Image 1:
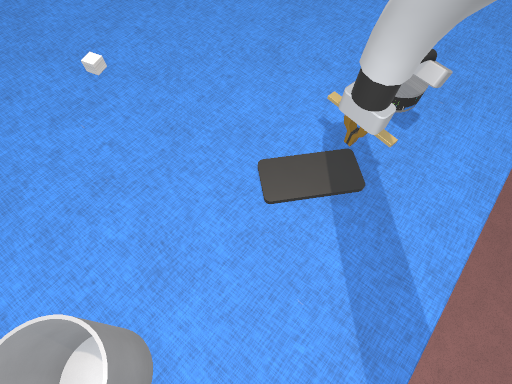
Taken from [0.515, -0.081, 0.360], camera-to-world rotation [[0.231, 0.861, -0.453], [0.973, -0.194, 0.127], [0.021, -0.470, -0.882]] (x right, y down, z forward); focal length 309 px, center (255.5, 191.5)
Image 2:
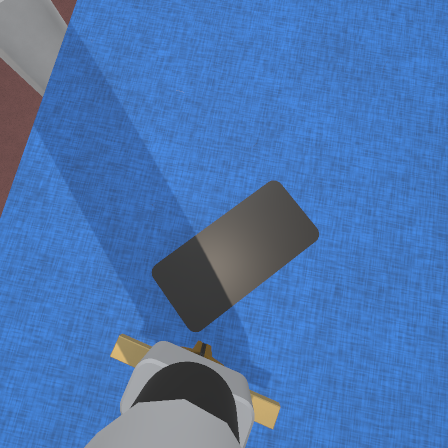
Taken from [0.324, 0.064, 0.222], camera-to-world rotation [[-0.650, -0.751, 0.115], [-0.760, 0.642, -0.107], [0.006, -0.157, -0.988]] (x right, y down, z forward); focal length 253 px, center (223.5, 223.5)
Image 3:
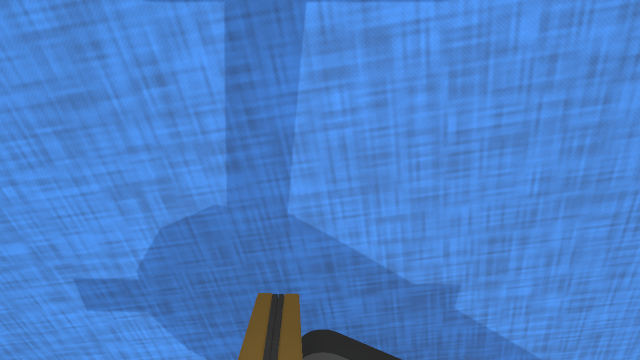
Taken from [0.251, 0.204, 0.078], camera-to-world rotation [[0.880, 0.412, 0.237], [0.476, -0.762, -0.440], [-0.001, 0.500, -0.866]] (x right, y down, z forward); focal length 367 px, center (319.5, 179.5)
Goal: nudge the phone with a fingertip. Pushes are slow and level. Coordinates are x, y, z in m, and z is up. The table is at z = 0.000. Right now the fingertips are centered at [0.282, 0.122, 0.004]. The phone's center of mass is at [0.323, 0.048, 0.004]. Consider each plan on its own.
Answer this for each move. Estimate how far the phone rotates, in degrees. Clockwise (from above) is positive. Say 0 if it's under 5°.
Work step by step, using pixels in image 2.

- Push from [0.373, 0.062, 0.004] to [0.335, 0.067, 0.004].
Center of mass: [236, 252]
Path: [186, 219] to [210, 257]
Looking along the push, its line passes 0.020 m right of the center of mass.
Pushing on the right turns it counterclockwise.
Answer: -20

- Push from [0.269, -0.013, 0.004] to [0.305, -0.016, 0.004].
Center of mass: [236, 252]
Path: [331, 254] to [304, 221]
Looking along the push, its line passes 0.065 m right of the center of mass.
Pushing on the right turns it counterclockwise.
Answer: -13

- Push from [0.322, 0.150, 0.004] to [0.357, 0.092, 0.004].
Center of mass: [236, 252]
Path: [143, 336] to [172, 256]
Looking along the push, its line passes 0.051 m left of the center of mass.
Pushing on the left turns it clockwise.
Answer: 18

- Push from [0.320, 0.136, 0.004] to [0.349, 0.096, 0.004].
Center of mass: [236, 252]
Path: [158, 325] to [173, 267]
Looking along the push, its line passes 0.049 m left of the center of mass.
Pushing on the left turns it clockwise.
Answer: 16

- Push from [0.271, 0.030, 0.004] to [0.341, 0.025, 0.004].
Center of mass: [236, 252]
Path: [293, 286] to [243, 220]
Looking along the push, its line passes 0.022 m right of the center of mass.
Pushing on the right turns it counterclockwise.
Answer: -39

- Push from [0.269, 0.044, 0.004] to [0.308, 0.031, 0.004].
Center of mass: [236, 252]
Path: [283, 298] to [263, 253]
Looking along the push, its line passes 0.021 m right of the center of mass.
Pushing on the right turns it counterclockwise.
Answer: -19
